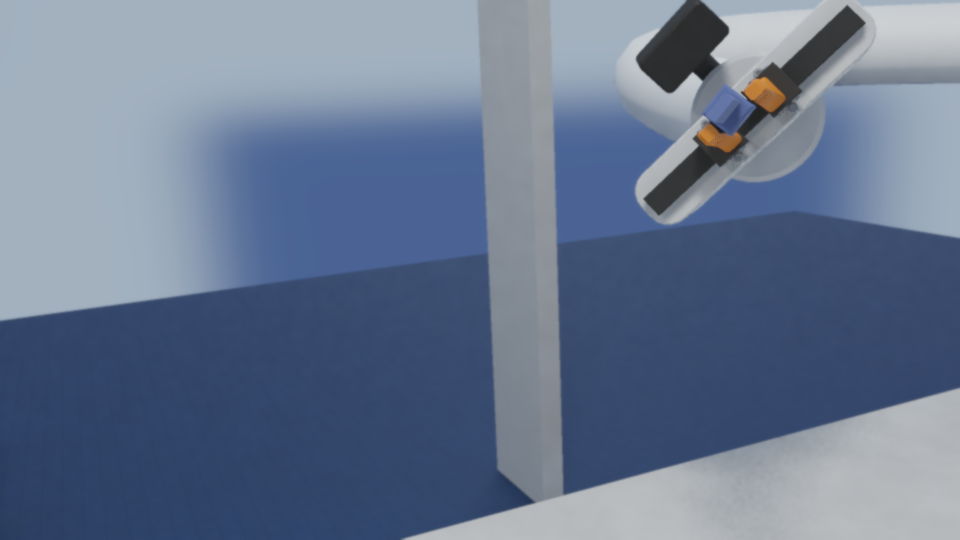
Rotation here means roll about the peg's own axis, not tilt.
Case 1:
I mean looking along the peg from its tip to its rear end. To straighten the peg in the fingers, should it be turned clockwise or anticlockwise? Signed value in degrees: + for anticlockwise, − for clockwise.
-8

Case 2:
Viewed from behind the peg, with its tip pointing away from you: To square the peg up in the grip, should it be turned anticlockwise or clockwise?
anticlockwise

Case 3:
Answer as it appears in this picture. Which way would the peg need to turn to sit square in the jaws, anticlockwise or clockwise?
clockwise

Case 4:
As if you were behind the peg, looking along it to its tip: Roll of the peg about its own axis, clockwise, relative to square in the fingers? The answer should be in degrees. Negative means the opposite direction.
8
